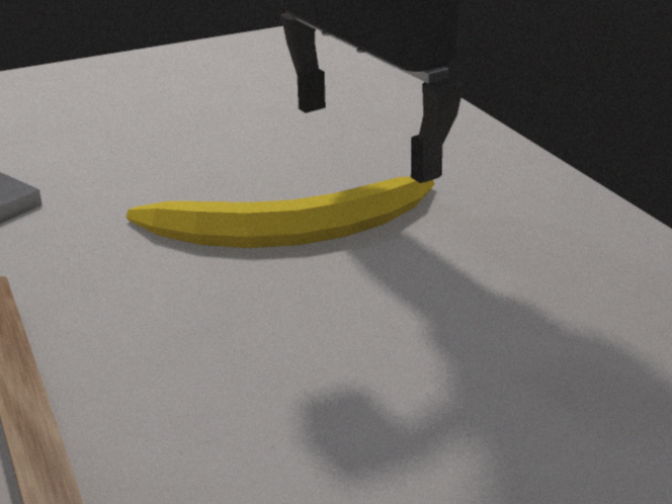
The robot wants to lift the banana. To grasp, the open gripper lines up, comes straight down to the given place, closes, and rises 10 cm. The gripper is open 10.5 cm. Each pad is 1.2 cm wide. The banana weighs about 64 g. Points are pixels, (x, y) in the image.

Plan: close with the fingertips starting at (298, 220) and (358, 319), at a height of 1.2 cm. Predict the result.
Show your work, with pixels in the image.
Way in: a finger hits the banana at (293, 204).
Answer: A finger hits the banana on the way in.
